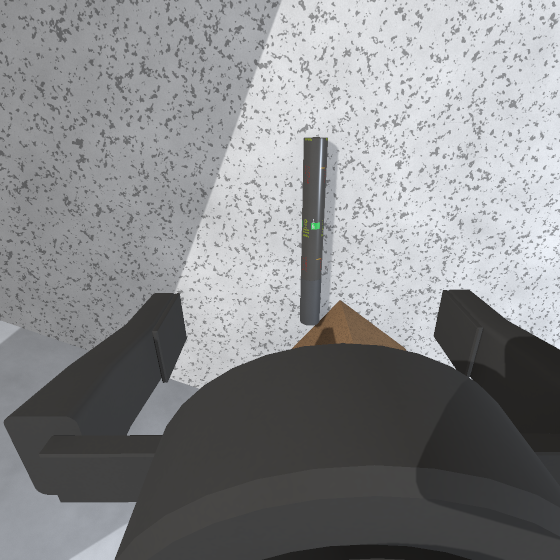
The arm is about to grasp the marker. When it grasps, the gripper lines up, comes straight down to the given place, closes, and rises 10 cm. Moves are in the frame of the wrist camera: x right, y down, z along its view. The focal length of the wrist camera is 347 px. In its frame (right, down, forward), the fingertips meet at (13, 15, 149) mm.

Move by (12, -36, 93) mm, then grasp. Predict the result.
The fingers miss it, and close on air.

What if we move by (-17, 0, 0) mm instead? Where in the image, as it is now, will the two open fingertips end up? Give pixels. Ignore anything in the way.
(145, 315) and (398, 312)

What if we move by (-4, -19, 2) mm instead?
(176, 273) and (426, 270)
